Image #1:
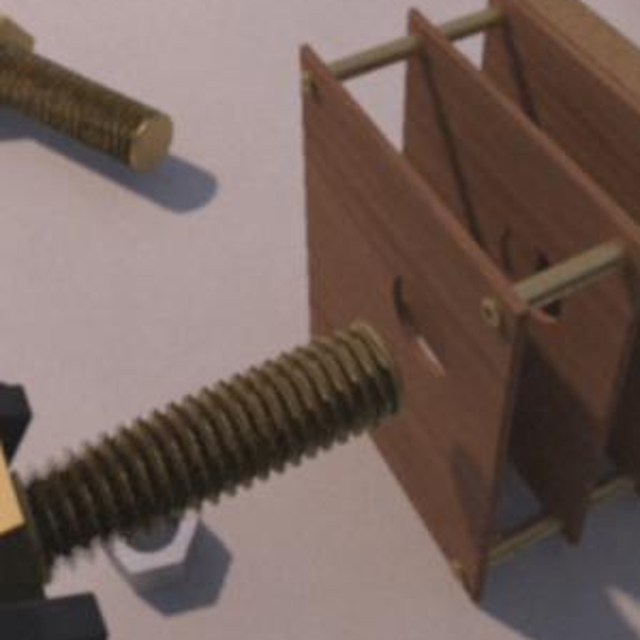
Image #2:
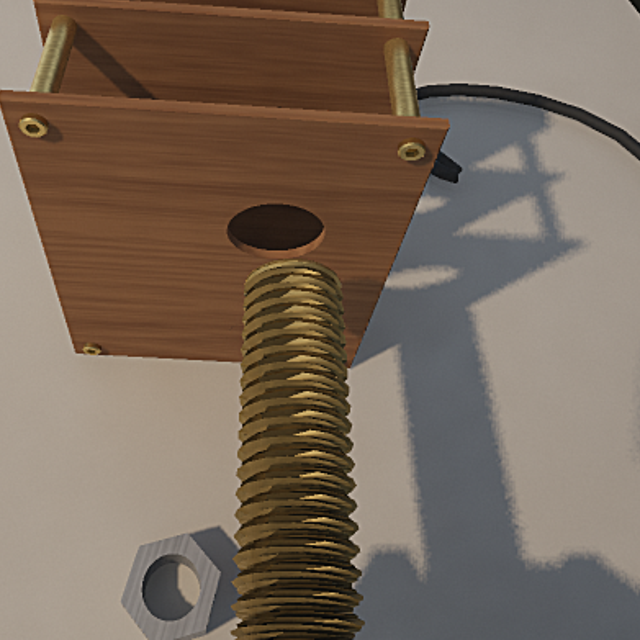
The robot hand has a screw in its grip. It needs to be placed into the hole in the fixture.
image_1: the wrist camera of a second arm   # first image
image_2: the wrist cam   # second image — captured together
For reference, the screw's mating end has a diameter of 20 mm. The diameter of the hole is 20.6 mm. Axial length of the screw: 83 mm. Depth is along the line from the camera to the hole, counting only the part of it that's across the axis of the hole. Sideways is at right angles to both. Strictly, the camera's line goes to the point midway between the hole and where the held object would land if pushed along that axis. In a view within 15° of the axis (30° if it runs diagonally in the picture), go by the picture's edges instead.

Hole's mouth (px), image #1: (419, 325)
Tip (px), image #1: (380, 367)
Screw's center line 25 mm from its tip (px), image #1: (262, 420)
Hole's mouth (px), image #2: (275, 232)
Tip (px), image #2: (292, 283)
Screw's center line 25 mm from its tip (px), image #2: (294, 405)
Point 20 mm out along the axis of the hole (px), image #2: (274, 320)
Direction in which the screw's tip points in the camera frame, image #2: [0.03, -0.75, 0.66]
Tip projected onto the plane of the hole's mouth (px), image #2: (292, 237)
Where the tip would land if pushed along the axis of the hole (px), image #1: (429, 344)

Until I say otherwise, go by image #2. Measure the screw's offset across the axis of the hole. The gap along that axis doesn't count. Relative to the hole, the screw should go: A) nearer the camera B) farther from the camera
A

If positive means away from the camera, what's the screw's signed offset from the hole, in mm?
+2 mm

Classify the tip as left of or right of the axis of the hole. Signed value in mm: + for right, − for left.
3

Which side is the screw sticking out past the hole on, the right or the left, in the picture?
right

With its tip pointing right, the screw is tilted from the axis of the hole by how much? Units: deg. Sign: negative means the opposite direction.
0

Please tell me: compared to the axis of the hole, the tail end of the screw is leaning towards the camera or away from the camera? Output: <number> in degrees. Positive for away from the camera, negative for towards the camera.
-1
